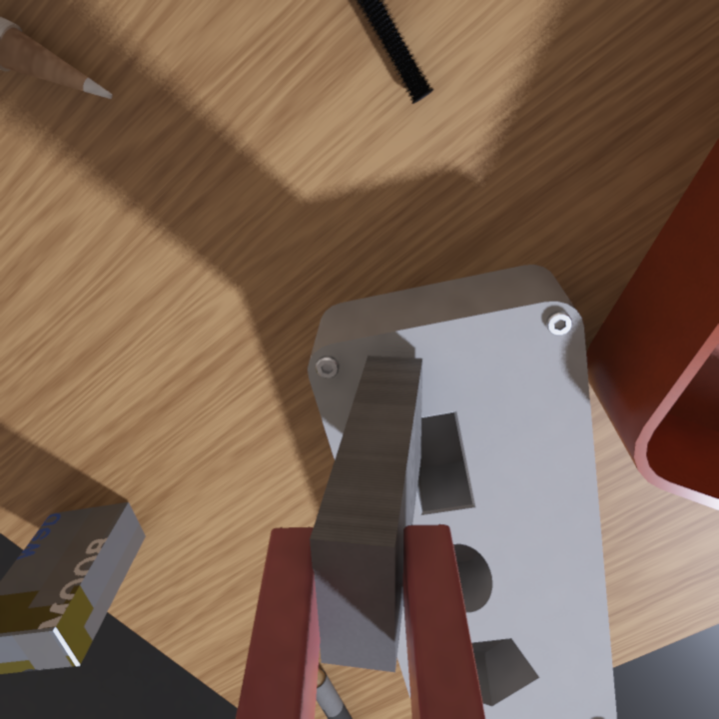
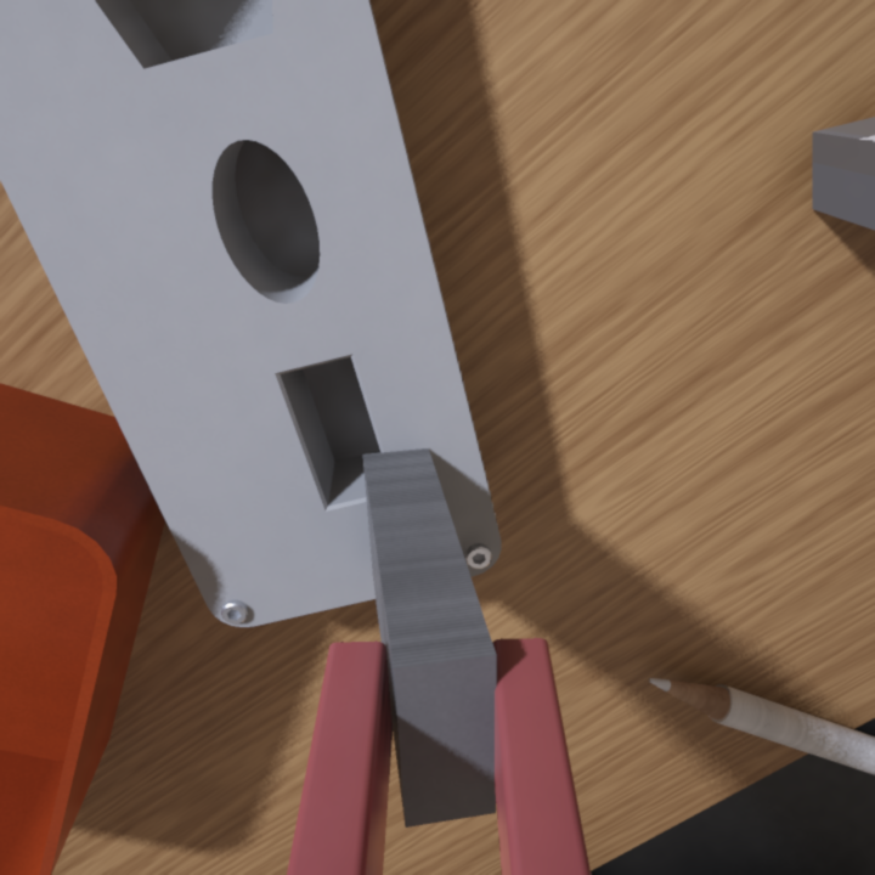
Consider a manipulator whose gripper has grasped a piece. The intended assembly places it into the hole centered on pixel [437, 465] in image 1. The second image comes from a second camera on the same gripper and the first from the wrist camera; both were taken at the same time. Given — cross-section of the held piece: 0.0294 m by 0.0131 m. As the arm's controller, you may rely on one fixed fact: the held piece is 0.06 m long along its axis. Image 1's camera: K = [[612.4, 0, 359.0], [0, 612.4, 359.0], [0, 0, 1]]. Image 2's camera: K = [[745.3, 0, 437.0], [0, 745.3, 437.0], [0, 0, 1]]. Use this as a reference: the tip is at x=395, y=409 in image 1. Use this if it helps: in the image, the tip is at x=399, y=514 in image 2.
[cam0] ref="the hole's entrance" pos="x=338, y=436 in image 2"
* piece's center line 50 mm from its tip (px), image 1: x=364, y=561
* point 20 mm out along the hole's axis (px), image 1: x=442, y=518
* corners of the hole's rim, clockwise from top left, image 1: x=399, y=422, x=454, y=413, x=473, y=505, x=422, y=513
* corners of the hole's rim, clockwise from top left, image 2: x=279, y=375, x=350, y=358, x=393, y=492, x=327, y=508
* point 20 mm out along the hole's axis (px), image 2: x=330, y=487
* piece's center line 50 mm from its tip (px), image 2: x=436, y=689
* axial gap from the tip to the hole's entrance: 1 mm
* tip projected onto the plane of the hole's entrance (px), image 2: x=399, y=512
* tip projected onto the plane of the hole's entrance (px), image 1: x=395, y=406
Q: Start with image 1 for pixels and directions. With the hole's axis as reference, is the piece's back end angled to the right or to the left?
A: left
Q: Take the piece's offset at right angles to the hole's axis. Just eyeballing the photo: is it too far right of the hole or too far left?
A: It's too far left.
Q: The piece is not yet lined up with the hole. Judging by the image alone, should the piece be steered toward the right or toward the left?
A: Toward the right
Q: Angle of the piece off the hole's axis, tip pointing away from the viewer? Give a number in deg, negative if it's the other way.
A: -0.6
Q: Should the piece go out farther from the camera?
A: Yes
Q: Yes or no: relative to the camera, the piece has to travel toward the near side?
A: No
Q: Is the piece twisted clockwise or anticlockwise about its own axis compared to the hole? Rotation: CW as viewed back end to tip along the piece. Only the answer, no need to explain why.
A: clockwise
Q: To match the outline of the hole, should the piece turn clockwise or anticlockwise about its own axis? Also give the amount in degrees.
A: anticlockwise, 12.0 degrees
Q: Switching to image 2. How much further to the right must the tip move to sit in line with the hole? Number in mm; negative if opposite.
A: -13
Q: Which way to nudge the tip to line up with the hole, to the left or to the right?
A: left
